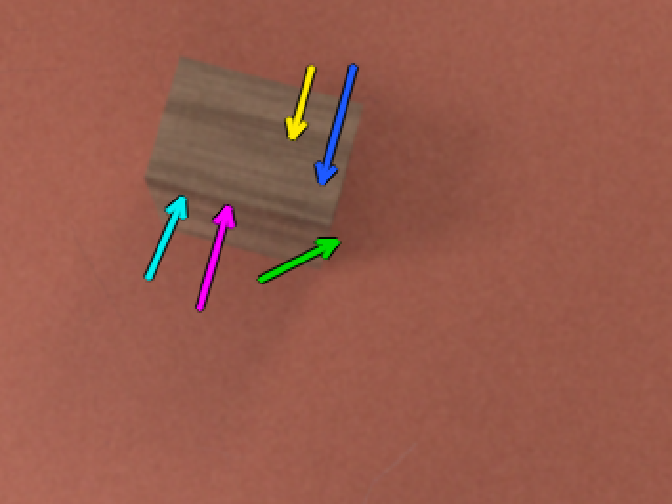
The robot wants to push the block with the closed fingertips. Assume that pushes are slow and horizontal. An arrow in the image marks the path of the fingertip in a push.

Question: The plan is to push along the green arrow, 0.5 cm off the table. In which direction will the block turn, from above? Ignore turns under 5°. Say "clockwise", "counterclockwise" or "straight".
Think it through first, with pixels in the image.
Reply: The push goes from (261, 279) to (335, 242).
In the image, it goes mostly right.
The center of mass is at (255, 171). Projected to the push's height, it's at (256, 193).
The push's line passes below the center of mass.
Pushing right, below the center of mass, turns it counterclockwise.
Answer: counterclockwise
